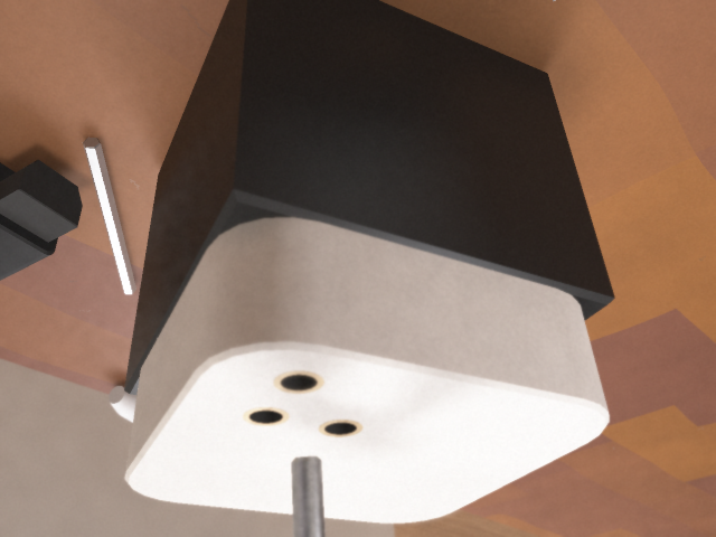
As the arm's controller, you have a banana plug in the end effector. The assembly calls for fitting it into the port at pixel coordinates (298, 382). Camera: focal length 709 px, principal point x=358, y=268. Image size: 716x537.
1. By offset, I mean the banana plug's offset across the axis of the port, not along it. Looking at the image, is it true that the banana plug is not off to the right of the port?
No
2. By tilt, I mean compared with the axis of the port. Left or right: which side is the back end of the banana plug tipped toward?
Right
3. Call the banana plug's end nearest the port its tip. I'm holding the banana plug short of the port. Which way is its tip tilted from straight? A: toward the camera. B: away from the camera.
A
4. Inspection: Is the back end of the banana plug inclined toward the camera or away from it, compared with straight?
The back end is inclined 19° away from the camera.
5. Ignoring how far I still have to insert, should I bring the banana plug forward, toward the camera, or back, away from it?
I should bring it forward.
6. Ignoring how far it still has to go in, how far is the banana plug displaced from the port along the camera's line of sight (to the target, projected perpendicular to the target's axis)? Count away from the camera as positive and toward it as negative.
+6.3 mm
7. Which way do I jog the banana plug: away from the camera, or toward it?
toward
